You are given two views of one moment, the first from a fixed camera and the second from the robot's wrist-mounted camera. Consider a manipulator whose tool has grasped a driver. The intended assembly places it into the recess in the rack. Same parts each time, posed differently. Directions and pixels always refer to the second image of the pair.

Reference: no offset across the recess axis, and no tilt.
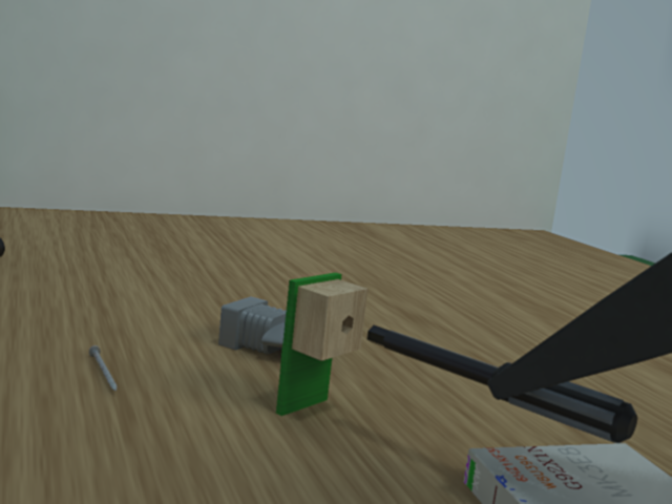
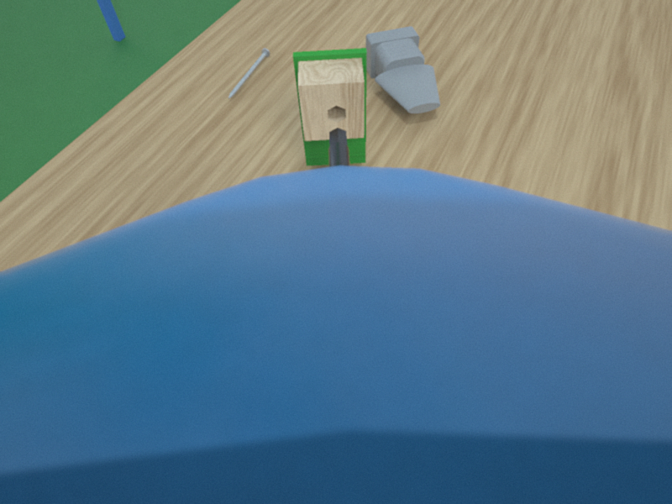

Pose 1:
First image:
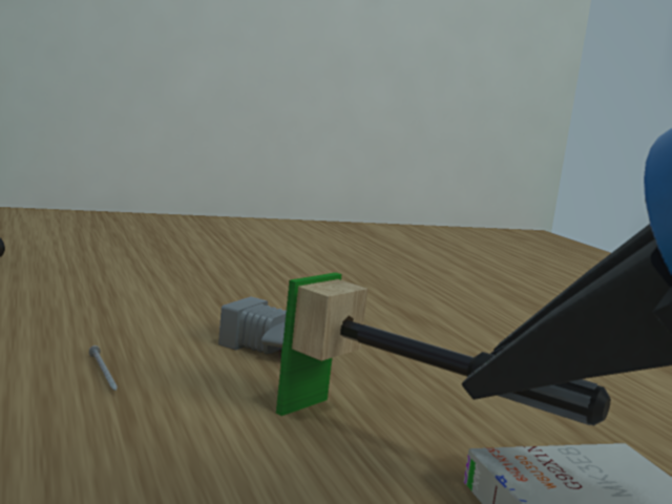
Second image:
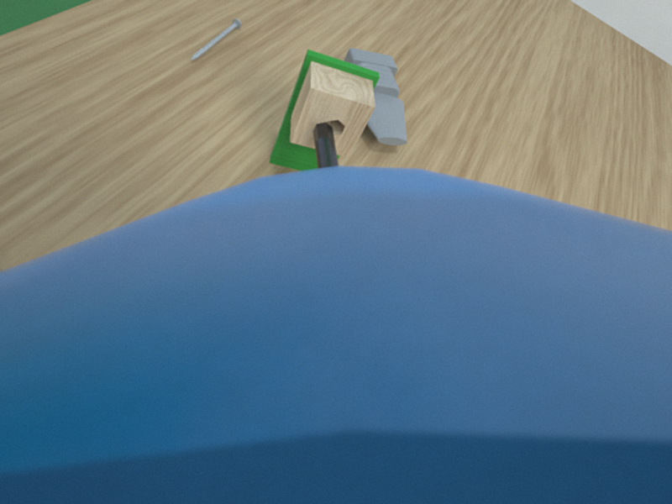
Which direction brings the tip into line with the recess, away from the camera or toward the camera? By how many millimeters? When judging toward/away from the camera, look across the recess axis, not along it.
away, 2.0 mm
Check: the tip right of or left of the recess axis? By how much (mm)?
left, 5.2 mm
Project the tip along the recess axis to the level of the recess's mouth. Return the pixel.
(322, 124)
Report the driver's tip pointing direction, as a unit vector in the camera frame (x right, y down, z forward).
[-0.12, -0.83, 0.55]
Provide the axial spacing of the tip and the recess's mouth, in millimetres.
2.7 mm

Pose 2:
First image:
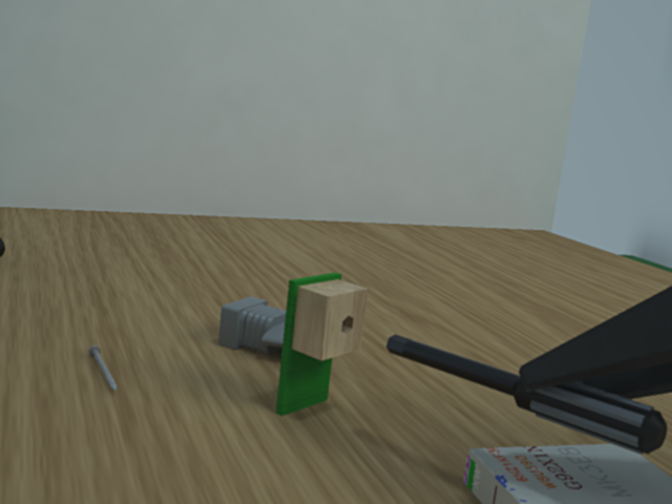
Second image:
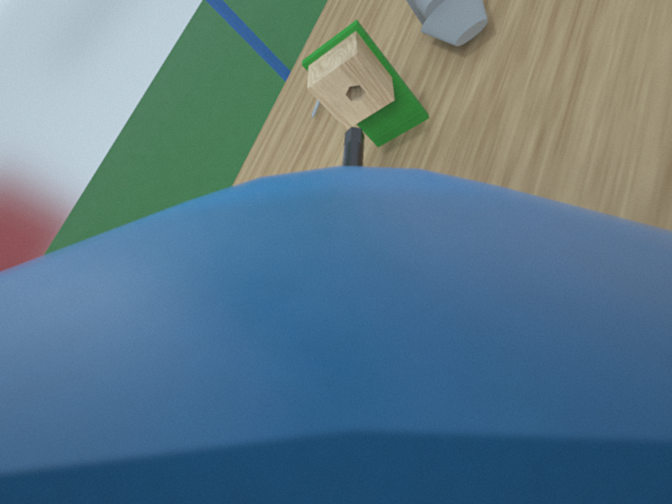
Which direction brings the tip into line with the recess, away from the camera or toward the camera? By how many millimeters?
toward, 1.4 mm
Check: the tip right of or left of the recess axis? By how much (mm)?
left, 0.9 mm
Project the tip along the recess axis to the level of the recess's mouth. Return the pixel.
(353, 96)
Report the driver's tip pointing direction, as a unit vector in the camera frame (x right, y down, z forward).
[0.07, -0.81, 0.59]
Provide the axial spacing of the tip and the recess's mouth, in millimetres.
26.8 mm

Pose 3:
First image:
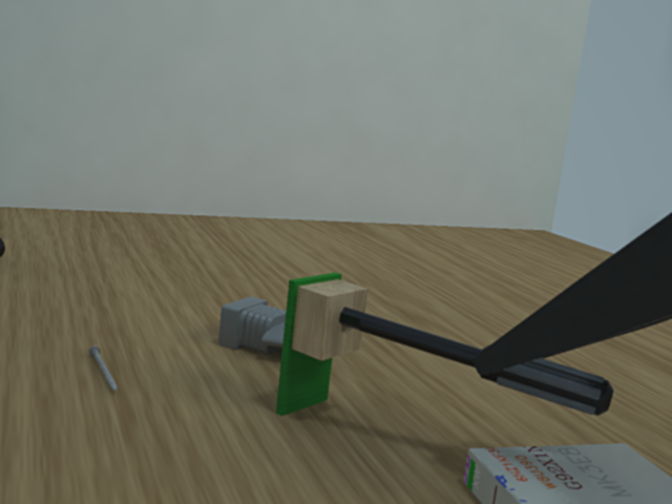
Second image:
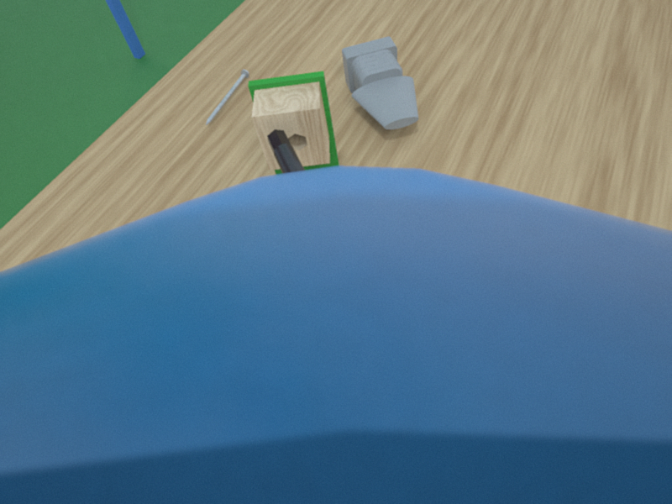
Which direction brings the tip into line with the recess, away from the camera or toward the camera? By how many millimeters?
away, 4.4 mm
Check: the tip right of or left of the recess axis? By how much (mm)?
left, 9.3 mm
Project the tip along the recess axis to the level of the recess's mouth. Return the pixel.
(276, 132)
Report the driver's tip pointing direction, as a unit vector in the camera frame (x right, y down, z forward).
[-0.39, -0.77, 0.51]
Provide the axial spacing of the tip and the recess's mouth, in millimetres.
2.3 mm

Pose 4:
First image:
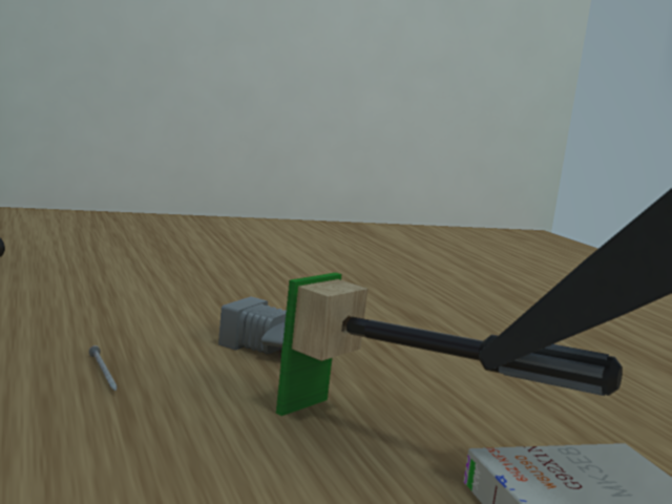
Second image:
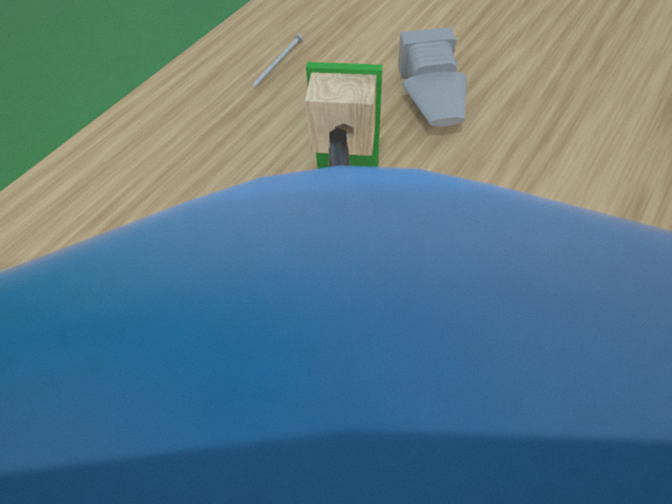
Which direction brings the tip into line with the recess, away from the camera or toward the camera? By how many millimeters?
away, 0.8 mm
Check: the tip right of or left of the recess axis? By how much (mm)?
left, 2.6 mm
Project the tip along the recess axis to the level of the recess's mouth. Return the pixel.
(338, 129)
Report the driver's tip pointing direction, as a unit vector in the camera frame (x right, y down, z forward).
[-0.03, -0.80, 0.60]
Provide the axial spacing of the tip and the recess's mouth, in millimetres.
3.4 mm
